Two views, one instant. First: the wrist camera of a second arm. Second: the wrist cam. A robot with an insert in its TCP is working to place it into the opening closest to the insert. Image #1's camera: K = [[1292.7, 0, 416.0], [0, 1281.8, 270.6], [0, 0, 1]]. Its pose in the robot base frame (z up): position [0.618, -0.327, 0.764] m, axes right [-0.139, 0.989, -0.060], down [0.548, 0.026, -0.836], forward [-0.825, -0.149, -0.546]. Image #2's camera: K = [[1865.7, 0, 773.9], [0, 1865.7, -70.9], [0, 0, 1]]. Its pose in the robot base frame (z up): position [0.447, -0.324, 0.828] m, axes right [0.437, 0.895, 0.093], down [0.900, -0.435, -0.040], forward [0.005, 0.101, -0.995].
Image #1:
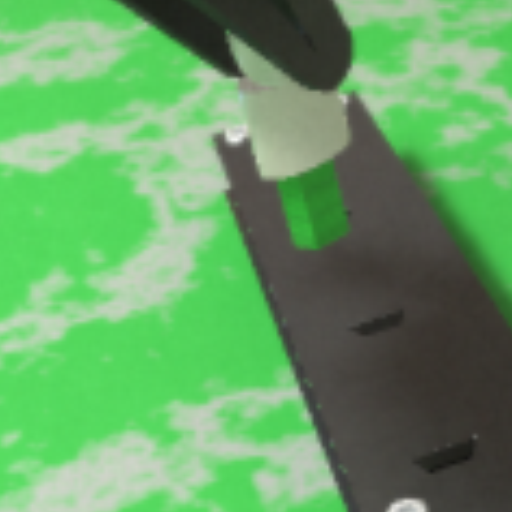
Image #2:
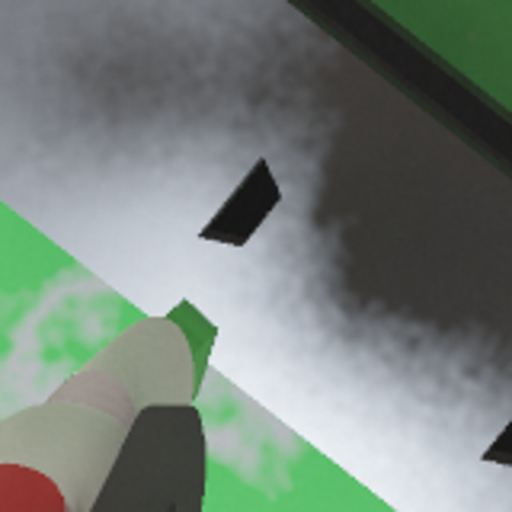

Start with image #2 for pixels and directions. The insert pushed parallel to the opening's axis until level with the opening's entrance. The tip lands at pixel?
(261, 285)

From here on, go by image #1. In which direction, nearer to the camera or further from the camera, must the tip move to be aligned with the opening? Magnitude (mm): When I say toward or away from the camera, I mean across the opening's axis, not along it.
6.4 mm further

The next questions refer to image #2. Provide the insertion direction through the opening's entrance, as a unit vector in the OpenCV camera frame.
[-0.01, -0.06, 1.00]

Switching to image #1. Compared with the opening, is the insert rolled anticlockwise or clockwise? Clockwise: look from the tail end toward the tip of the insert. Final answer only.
Anticlockwise

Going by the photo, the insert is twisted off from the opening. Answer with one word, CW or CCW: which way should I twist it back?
CW

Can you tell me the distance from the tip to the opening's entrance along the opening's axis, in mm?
22.9

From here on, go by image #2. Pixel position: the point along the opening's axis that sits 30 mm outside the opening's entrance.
(144, 288)

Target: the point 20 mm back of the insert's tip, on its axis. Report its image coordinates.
(112, 432)

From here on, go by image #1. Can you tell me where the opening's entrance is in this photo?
(379, 323)

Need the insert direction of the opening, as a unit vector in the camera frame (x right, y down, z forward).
[0.19, 0.80, 0.57]

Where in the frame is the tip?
(327, 236)

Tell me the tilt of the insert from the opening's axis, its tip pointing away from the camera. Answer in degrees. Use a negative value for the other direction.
0.6

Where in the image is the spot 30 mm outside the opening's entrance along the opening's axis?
(338, 169)

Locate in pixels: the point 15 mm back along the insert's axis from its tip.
(305, 151)

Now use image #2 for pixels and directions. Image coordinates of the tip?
(189, 354)

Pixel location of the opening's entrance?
(245, 209)

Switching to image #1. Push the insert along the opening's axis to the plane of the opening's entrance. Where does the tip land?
(360, 353)

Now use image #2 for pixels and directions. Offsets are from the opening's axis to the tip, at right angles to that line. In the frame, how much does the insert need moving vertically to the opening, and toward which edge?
7.6 mm, toward the top edge

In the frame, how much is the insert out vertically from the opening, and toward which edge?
7.6 mm, toward the bottom edge
